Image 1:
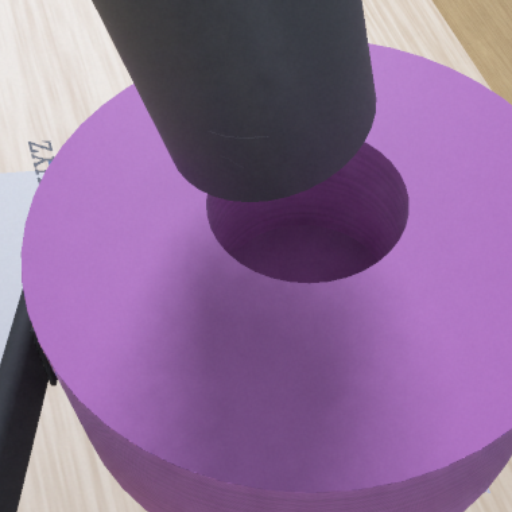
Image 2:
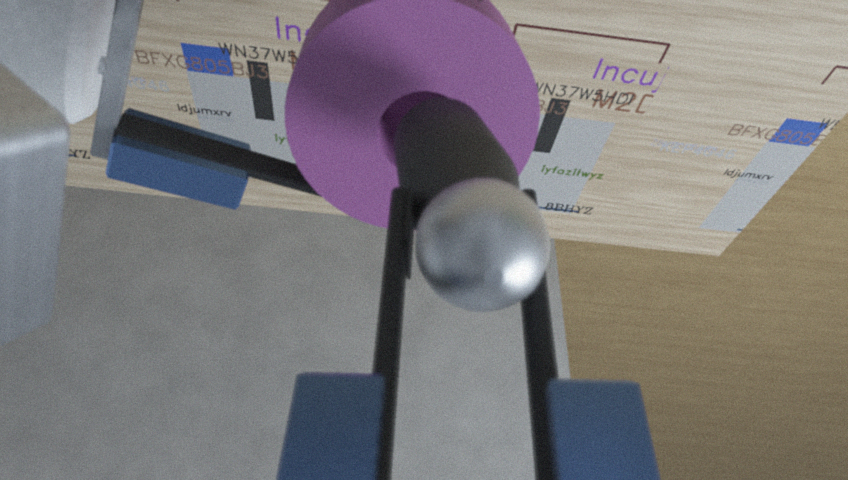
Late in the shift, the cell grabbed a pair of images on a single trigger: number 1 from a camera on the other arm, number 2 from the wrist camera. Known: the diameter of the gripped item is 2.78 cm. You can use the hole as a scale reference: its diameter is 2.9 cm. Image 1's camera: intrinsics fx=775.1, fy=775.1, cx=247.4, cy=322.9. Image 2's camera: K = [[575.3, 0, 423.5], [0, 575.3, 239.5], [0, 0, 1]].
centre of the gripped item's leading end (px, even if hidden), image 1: (269, 118)
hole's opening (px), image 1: (307, 200)
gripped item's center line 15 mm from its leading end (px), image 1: (240, 27)
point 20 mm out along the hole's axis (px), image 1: (311, 90)
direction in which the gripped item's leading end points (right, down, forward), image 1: [0.25, 0.47, 0.85]
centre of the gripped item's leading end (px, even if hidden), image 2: (440, 144)
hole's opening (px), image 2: (423, 134)
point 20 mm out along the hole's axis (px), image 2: (426, 166)
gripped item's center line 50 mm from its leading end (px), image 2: (466, 208)
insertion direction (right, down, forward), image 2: [-0.05, -0.61, 0.79]
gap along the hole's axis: 13.3 mm
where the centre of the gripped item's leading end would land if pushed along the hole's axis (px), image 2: (437, 124)
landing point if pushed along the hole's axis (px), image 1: (271, 187)

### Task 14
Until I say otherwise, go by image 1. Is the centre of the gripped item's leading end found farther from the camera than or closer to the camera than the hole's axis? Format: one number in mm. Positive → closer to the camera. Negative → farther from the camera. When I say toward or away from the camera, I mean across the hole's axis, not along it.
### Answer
-2.5

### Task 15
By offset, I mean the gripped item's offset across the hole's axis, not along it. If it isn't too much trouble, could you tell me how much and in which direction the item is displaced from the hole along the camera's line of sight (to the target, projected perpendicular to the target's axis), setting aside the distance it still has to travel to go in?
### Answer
2.5 mm away from the camera

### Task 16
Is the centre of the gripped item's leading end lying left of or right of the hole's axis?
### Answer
left

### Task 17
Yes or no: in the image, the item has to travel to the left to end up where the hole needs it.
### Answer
No

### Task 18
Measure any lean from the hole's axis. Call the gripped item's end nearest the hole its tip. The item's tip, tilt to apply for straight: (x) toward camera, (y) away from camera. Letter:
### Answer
x

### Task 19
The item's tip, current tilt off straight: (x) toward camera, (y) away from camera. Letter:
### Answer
y

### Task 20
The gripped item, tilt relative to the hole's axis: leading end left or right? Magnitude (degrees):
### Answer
right, 12°

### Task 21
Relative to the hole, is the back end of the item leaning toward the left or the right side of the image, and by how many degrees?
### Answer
Toward the left side, 12 degrees
